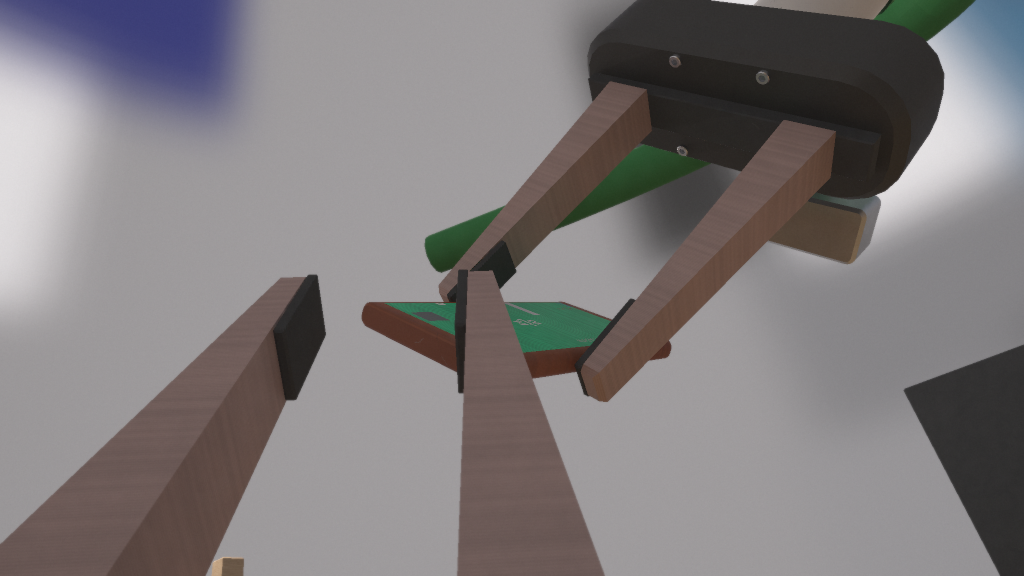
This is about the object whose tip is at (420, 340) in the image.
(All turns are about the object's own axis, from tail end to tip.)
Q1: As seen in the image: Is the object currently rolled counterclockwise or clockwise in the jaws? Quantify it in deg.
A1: 5 degrees counterclockwise
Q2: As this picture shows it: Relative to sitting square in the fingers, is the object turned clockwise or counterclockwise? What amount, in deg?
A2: 5 degrees counterclockwise
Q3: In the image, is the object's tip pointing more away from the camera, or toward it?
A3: toward
